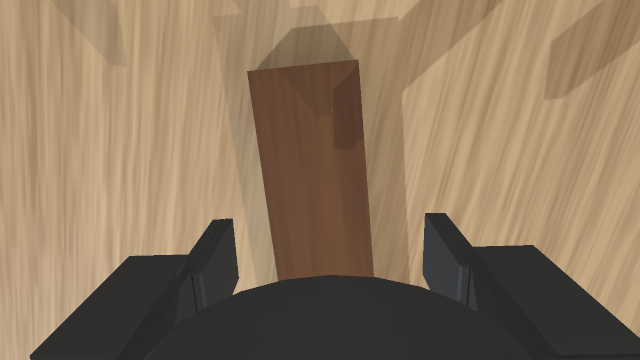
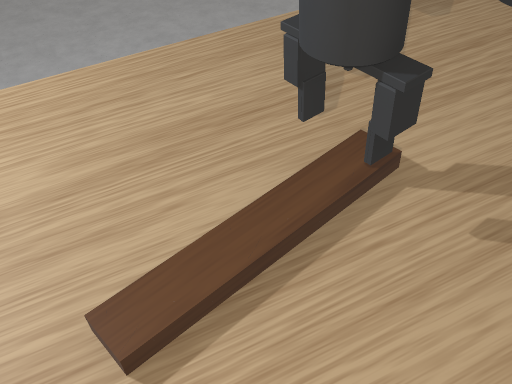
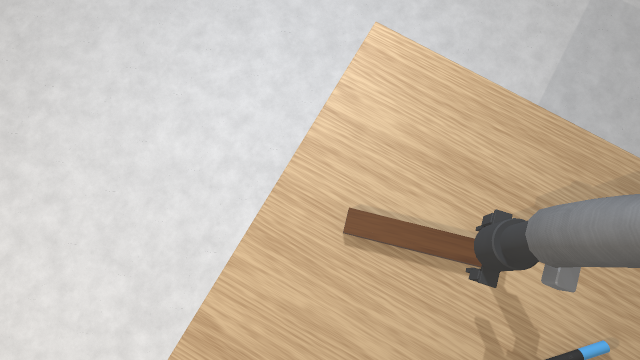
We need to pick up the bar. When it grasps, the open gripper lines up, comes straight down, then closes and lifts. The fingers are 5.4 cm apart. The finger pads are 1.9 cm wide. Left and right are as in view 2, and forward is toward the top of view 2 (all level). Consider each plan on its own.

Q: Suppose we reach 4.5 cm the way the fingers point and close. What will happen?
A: It's held firmly, and lifts cleanly.

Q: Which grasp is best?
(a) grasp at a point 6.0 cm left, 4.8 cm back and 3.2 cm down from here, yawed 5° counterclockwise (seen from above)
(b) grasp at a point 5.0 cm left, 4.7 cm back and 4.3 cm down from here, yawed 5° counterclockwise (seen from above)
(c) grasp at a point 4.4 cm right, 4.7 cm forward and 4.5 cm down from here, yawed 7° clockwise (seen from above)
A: (b)

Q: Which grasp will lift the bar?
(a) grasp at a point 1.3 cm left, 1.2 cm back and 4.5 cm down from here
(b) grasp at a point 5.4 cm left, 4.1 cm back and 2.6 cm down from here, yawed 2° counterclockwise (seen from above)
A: (a)

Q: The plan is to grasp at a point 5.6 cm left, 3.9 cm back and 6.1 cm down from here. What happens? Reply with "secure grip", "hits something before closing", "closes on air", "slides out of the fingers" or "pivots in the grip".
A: hits something before closing

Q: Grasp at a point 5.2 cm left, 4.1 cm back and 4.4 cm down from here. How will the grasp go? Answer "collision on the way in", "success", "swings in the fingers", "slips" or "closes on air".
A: success

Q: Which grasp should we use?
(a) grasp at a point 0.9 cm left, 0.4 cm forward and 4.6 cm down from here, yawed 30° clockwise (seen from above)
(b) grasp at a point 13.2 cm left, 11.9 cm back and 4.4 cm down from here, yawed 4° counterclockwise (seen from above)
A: (b)

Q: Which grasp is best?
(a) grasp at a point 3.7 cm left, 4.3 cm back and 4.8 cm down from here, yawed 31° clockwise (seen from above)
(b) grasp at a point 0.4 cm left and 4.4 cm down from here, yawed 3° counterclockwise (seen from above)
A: (b)
